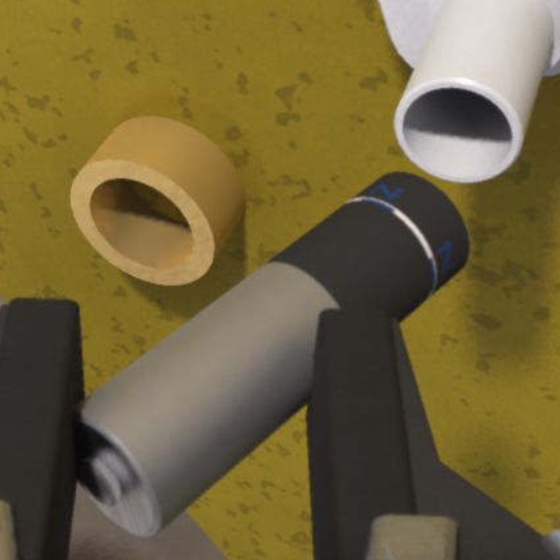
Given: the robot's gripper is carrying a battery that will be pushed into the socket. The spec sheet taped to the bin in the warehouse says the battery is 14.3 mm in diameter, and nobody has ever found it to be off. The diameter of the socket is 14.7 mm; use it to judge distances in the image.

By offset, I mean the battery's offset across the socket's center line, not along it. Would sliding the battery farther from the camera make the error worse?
No
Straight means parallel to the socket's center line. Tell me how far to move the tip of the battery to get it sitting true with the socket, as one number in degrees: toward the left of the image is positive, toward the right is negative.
23°
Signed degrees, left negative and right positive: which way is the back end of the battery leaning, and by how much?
-23°
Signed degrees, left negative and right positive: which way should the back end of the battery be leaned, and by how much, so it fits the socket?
+23°
